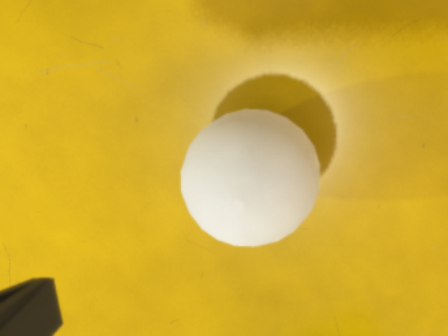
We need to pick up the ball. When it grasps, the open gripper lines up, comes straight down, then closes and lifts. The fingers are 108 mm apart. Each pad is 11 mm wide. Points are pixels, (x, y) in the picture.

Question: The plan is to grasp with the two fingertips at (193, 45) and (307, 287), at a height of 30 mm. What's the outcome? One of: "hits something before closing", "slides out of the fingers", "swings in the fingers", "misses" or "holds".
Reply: holds
